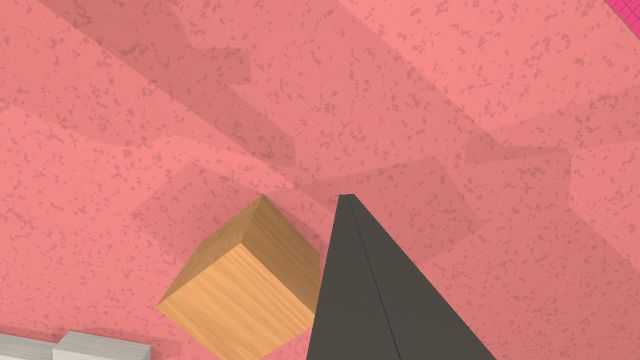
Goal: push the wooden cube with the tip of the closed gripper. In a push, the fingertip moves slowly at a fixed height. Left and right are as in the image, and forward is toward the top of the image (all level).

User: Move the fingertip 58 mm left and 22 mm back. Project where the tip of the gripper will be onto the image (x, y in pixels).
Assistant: (206, 256)

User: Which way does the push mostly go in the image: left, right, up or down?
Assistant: left

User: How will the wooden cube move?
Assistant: It slides, and turns counterclockwise by about 45° (seen from above).
